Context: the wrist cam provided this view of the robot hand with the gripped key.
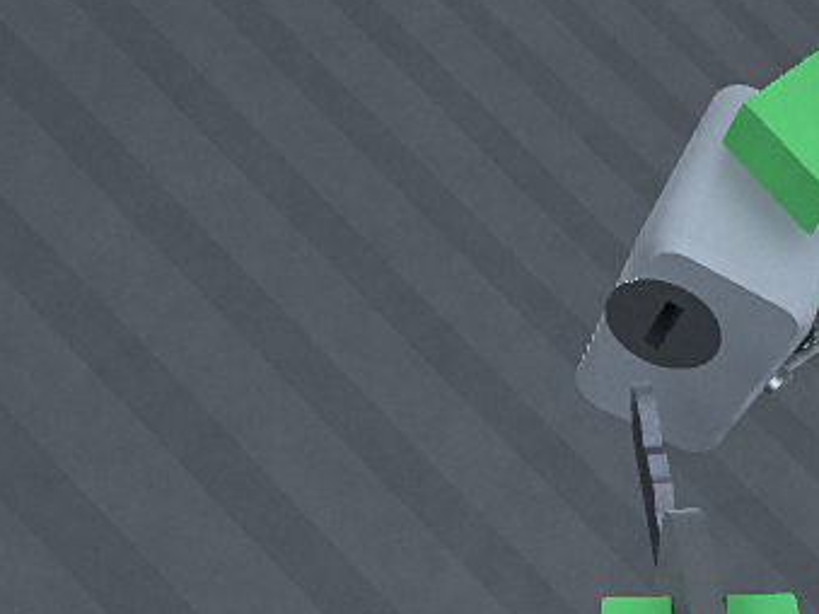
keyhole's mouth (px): (662, 325)
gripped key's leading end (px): (639, 389)
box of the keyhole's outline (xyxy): [642, 299, 684, 349]
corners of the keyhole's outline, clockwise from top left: (667, 299), (684, 309), (658, 349), (642, 341)
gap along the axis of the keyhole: 11.3 mm
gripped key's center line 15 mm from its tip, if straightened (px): (594, 496)
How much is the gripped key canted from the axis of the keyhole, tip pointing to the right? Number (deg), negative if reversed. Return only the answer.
-24
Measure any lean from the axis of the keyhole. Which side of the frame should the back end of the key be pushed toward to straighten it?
Left
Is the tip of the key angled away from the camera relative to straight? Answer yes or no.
yes
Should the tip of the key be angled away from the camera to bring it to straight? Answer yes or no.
no
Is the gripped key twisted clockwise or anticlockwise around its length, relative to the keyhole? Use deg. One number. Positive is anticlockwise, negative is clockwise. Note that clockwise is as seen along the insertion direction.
+18
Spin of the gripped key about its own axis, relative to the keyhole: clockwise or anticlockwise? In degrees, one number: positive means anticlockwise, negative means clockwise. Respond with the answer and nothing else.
+18
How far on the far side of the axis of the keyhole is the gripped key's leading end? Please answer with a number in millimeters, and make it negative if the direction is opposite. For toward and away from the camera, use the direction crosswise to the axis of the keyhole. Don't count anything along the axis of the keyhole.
-2.1
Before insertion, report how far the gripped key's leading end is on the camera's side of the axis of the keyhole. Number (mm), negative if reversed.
+2.1
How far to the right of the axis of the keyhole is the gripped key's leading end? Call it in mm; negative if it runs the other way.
+0.4
